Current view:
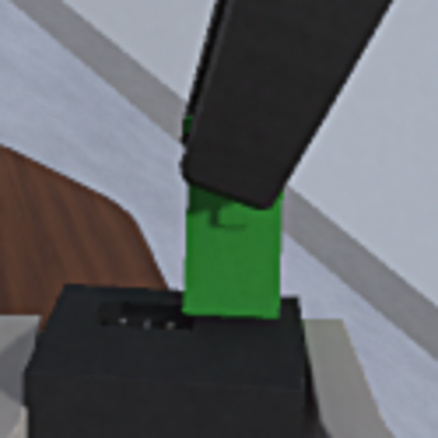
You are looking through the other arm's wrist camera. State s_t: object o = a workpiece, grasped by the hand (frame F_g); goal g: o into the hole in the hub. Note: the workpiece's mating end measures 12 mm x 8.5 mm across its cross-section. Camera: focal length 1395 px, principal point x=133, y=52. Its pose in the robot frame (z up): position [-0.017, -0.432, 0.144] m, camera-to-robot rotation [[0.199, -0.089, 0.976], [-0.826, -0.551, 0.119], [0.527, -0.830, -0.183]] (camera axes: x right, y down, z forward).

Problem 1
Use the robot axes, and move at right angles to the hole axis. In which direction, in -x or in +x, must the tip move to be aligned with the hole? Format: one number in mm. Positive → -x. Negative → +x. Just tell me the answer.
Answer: +1
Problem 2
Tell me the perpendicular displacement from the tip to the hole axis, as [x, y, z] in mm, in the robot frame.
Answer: [-1.4, 9.2, -5.5]
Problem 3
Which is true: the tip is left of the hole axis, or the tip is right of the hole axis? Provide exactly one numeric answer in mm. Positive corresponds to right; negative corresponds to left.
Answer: +11
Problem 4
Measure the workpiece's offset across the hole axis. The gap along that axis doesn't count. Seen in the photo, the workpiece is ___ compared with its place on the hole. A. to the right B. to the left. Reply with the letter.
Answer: A
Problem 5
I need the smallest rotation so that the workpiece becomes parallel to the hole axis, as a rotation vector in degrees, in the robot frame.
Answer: [2, -10, 6]
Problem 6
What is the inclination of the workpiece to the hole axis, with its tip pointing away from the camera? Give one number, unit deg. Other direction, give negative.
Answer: -11
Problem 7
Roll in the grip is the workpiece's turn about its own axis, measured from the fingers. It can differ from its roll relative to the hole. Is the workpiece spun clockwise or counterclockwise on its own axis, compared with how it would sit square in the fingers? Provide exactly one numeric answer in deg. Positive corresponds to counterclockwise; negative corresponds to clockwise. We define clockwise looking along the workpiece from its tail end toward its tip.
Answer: -2
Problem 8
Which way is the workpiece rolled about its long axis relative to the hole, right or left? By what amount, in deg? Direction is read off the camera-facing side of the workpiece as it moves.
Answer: 1° right
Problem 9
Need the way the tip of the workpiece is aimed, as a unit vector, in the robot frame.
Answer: [-0.13, -0.52, -0.84]
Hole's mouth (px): x=146, y=315
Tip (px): x=231, y=312
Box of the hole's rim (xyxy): [93, 300, 197, 330]
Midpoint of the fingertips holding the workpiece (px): x=219, y=170
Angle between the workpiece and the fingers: 22°
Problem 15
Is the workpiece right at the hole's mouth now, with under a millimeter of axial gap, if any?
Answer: Yes
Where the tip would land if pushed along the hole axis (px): x=230, y=319
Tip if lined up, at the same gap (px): x=146, y=308
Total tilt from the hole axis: 11°
